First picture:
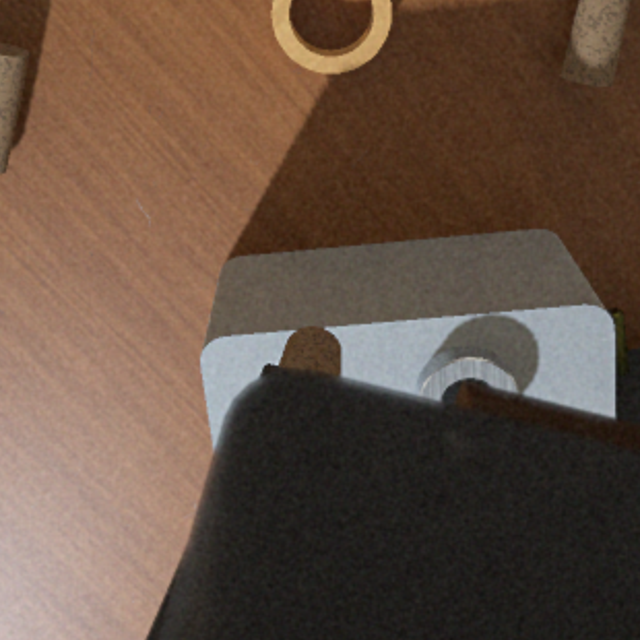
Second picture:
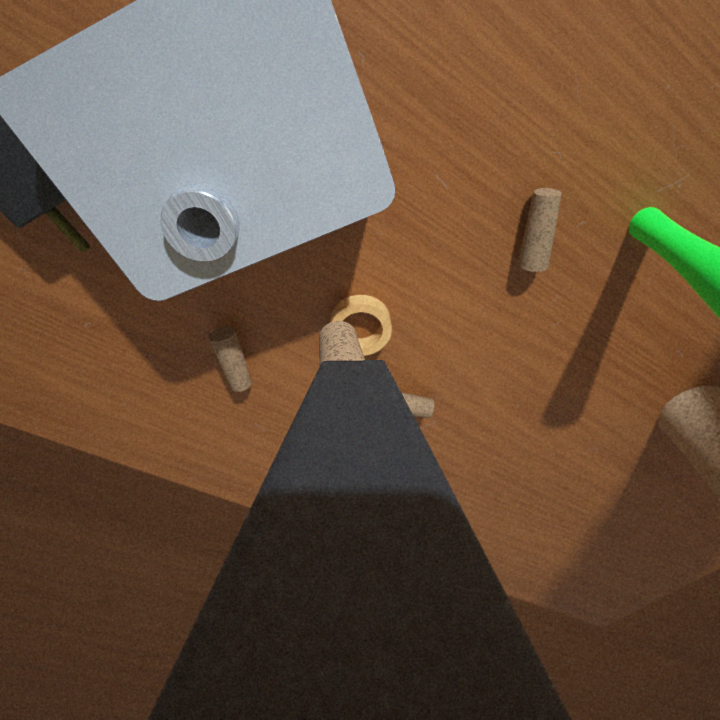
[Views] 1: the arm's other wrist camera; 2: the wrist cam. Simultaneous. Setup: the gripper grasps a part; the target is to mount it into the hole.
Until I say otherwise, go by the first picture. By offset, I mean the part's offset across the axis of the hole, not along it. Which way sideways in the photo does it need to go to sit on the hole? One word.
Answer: right
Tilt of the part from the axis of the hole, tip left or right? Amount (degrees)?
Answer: 6 degrees right
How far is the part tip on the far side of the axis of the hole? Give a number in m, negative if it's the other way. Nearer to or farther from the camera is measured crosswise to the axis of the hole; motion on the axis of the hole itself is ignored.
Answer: -0.0344
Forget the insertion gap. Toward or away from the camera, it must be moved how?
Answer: Away from the camera
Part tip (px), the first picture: [313, 352]
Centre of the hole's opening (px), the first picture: [469, 403]
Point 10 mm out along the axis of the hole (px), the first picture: [476, 429]
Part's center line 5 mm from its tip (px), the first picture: [310, 366]
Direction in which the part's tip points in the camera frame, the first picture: [0.12, -0.33, 0.94]
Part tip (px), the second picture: [337, 337]
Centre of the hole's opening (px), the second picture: [198, 228]
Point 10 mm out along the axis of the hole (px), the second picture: [190, 241]
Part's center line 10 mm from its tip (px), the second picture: [341, 358]
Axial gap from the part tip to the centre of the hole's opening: 0.0317 m
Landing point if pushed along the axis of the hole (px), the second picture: [337, 281]
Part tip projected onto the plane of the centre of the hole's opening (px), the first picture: [313, 279]
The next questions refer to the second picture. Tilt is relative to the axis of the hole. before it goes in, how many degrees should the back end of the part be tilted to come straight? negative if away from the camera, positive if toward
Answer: -4°
